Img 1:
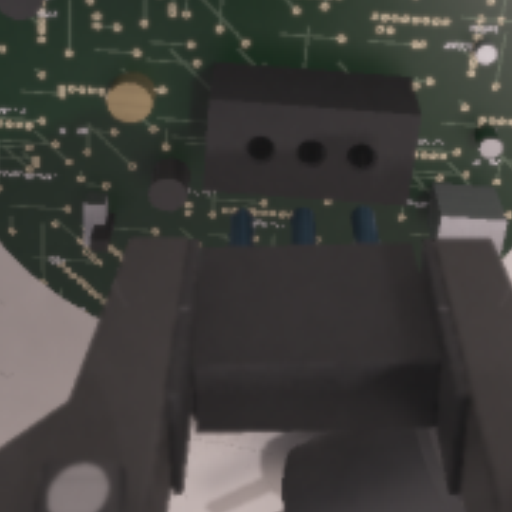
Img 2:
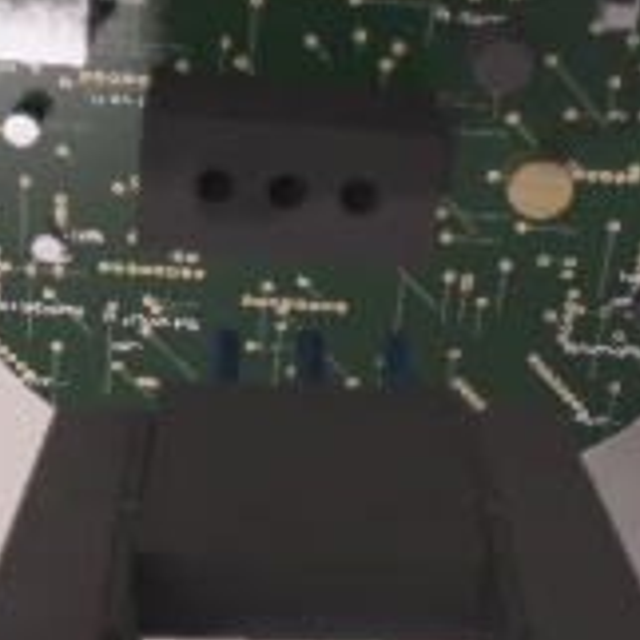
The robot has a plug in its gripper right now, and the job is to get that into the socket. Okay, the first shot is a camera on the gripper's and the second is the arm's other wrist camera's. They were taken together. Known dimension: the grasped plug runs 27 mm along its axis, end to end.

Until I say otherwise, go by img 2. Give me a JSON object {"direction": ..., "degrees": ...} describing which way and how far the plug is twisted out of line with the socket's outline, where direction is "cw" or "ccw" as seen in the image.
{"direction": "ccw", "degrees": 5}
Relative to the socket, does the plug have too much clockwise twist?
No.
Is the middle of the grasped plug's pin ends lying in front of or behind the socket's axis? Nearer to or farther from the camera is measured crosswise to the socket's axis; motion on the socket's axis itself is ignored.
behind
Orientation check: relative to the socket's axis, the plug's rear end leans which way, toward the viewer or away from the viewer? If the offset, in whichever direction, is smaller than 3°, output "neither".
neither
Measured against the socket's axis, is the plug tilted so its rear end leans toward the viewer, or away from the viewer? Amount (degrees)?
away, 1°
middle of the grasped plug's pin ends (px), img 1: (302, 217)
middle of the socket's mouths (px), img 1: (310, 153)
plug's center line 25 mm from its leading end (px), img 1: (315, 379)
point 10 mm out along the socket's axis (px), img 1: (312, 196)
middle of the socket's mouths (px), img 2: (288, 194)
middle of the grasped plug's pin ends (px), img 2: (309, 343)
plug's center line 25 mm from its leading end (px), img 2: (309, 574)
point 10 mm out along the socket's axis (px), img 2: (289, 247)
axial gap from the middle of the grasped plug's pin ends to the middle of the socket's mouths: 19 mm
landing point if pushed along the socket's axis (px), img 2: (303, 227)
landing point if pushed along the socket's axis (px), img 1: (299, 131)
